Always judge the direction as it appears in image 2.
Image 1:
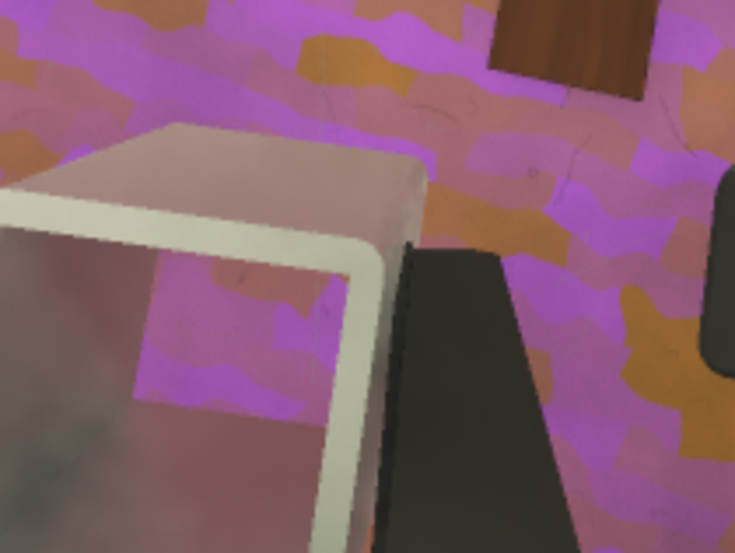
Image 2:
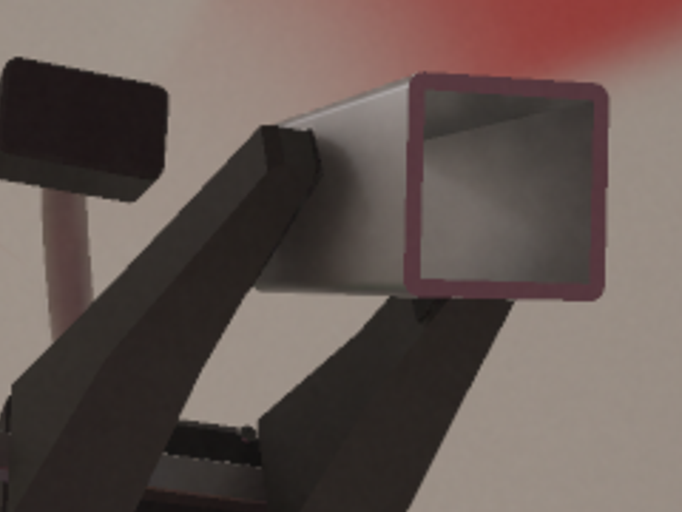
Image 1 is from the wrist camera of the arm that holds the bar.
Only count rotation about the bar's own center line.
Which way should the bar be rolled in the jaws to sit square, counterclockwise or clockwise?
Clockwise

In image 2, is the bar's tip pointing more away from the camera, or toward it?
Toward

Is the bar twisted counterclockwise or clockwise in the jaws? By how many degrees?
8° counterclockwise
